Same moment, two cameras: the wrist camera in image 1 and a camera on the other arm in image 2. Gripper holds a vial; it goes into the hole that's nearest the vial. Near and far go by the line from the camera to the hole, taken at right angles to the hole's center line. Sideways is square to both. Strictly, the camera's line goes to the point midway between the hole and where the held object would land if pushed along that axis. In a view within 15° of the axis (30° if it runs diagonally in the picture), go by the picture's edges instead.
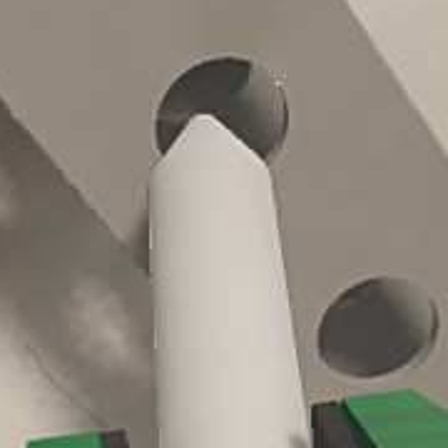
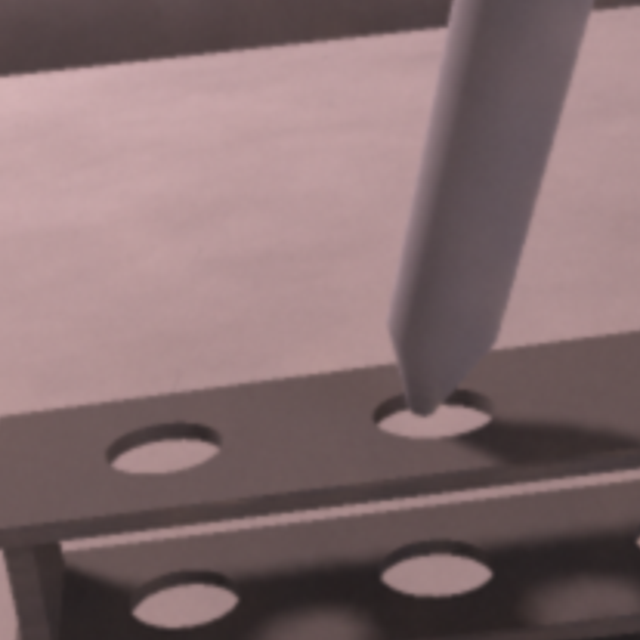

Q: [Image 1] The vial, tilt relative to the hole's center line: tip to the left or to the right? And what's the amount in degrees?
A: Right, 12°
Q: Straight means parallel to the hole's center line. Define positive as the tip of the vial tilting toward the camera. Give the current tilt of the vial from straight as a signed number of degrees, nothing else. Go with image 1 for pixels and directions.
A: 13
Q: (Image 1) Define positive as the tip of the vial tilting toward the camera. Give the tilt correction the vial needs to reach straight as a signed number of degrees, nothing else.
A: -13
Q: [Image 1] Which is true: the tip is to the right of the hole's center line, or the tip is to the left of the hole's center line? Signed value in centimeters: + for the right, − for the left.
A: -0.2
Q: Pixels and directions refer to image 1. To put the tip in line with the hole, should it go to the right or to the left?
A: Right
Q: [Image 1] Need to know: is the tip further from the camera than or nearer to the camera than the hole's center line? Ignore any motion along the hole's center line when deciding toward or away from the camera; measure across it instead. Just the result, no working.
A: Nearer
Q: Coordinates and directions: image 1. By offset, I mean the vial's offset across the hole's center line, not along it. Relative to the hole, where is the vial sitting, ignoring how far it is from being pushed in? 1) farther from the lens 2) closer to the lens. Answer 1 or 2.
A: 2
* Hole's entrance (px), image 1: [222, 124]
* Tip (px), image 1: [202, 126]
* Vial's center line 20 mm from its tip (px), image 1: [217, 272]
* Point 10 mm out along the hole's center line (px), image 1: [242, 162]
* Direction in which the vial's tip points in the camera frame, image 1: [0.02, -0.74, 0.67]
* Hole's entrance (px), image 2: [433, 411]
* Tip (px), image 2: [421, 408]
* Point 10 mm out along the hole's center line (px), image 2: [432, 315]
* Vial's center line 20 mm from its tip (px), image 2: [467, 224]
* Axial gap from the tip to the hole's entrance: 0.1 cm
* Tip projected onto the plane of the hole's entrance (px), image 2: [422, 419]
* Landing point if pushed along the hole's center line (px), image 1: [200, 122]
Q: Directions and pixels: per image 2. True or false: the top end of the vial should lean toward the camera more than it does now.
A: False
